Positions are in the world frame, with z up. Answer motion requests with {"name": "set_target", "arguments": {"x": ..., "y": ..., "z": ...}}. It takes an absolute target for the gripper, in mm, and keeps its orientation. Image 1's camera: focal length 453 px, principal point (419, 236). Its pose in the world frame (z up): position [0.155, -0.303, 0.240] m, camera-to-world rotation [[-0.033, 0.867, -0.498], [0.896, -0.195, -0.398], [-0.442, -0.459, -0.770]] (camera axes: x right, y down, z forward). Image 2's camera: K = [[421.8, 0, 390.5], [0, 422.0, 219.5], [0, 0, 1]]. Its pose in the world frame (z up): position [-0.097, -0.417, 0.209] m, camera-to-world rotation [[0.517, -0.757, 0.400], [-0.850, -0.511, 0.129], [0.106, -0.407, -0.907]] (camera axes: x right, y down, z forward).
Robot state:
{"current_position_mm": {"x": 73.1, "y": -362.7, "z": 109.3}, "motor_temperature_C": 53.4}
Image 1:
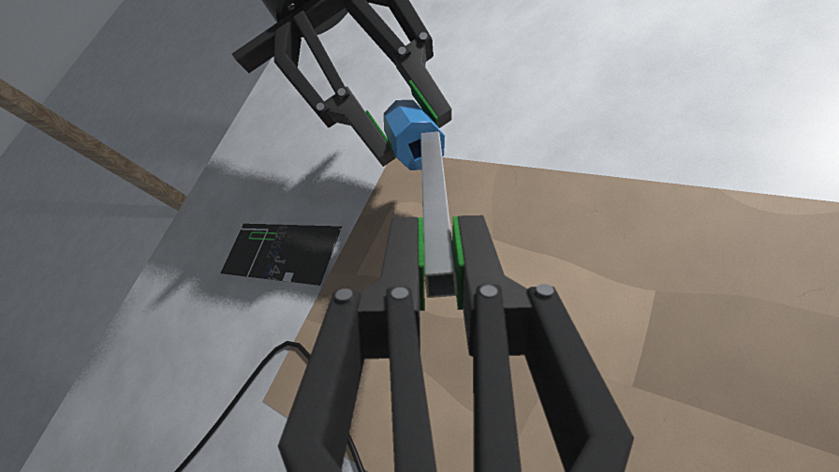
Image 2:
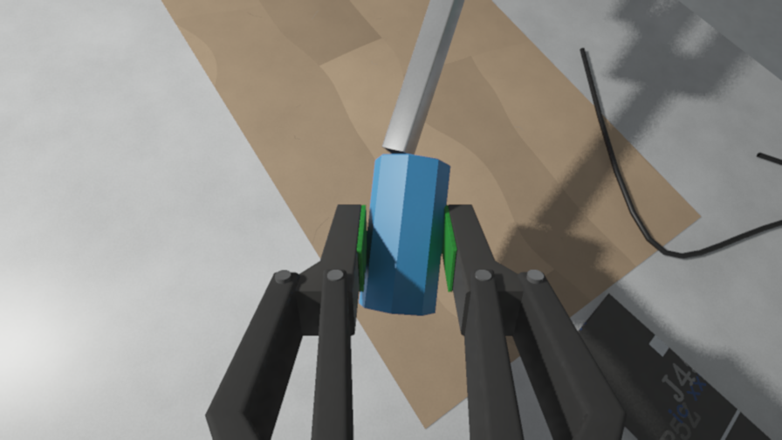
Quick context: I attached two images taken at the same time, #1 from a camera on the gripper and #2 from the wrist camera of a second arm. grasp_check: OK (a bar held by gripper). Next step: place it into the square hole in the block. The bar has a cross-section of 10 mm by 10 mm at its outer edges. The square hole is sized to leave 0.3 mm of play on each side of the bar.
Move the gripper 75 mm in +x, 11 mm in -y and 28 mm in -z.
{"name": "set_target", "arguments": {"x": 148.1, "y": -373.7, "z": 81.3}}
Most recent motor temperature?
53.4 C
